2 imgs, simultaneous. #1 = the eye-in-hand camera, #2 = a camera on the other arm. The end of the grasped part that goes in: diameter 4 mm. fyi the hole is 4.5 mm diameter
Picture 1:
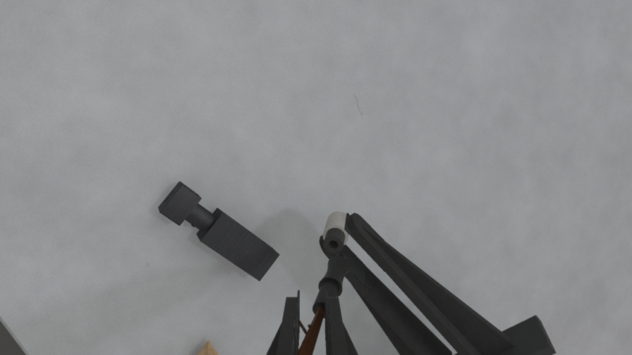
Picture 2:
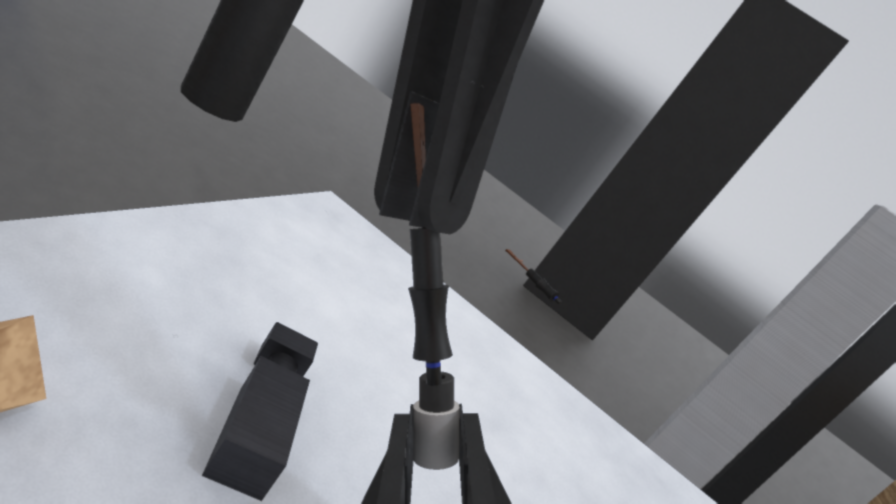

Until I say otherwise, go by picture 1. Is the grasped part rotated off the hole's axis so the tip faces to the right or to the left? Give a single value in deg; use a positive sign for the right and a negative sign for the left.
+5.2
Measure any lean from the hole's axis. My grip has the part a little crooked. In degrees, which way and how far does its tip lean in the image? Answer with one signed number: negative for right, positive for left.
-5.2°
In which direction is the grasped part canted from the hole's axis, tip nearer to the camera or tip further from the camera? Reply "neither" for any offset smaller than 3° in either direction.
neither
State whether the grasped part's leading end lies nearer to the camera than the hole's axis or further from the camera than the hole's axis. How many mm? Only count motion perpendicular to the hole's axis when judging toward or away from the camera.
5 mm further
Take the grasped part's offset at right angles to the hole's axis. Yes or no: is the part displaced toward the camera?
No
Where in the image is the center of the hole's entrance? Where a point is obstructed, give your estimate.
(333, 244)
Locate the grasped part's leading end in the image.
(342, 257)
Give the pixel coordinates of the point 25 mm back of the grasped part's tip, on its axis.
(330, 287)
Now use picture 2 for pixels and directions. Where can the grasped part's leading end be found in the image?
(434, 383)
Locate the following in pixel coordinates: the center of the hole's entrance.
(436, 376)
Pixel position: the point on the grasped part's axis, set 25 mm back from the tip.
(428, 289)
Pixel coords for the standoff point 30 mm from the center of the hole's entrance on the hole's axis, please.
(438, 268)
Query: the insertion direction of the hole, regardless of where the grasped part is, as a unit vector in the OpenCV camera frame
[-0.01, 0.99, 0.16]
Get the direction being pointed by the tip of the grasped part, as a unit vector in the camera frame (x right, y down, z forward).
[0.06, 0.99, 0.10]
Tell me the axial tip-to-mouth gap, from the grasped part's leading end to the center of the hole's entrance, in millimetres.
1
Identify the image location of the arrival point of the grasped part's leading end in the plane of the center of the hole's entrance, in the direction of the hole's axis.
(434, 386)
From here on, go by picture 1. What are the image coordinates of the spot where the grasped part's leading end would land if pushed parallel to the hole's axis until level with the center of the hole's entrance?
(342, 256)
